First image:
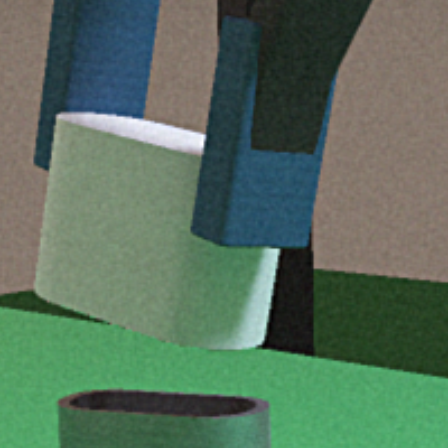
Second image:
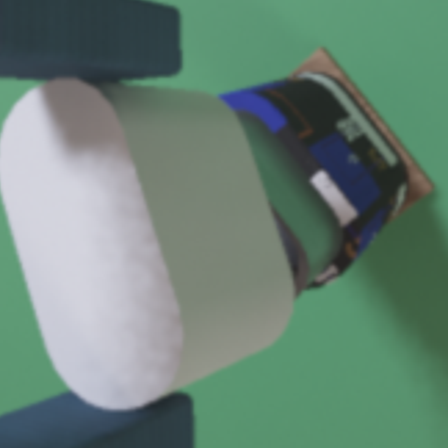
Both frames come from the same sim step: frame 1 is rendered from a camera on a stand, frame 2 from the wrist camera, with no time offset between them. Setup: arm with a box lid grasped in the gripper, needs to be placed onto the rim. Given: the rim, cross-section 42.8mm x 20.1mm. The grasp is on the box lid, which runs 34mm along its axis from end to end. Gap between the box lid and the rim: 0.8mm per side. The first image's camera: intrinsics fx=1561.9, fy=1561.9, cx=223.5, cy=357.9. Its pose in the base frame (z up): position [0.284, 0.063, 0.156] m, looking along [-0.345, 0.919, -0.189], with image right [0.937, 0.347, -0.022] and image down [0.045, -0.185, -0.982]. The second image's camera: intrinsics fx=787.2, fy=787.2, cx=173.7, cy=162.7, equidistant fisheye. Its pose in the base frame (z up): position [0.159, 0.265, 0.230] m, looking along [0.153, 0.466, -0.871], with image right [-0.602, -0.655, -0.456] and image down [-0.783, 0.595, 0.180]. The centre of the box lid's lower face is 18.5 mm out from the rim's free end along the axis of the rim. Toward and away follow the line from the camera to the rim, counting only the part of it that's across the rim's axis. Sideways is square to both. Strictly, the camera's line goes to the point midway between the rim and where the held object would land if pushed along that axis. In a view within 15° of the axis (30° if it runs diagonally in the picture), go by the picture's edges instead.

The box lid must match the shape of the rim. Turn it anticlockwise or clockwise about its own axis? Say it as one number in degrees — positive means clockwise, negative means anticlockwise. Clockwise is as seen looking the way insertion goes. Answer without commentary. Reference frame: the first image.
-16

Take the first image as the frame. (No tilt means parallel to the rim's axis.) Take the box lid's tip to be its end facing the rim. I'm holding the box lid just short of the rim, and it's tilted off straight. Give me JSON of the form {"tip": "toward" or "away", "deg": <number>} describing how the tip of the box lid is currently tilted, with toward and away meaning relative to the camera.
{"tip": "away", "deg": 5}

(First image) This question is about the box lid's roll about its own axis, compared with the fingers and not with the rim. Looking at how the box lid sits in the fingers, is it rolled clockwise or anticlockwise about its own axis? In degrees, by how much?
anticlockwise, 19 degrees

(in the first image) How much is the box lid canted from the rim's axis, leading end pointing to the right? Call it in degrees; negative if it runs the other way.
-10

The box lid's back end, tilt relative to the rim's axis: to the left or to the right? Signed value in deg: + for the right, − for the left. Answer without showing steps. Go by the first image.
10

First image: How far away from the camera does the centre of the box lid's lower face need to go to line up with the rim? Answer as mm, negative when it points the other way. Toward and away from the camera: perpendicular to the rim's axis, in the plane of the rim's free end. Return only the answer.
6.0
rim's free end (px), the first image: (162, 403)
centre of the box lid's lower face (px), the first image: (146, 314)
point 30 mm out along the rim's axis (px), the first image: (157, 250)
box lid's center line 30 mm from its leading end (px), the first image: (170, 158)
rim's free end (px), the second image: (225, 218)
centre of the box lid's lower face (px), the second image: (208, 223)
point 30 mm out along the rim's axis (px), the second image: (153, 262)
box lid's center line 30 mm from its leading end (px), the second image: (99, 241)
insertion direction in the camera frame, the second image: [0.46, -0.18, 0.87]
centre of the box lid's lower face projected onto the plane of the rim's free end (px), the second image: (247, 200)
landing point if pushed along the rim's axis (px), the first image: (149, 410)
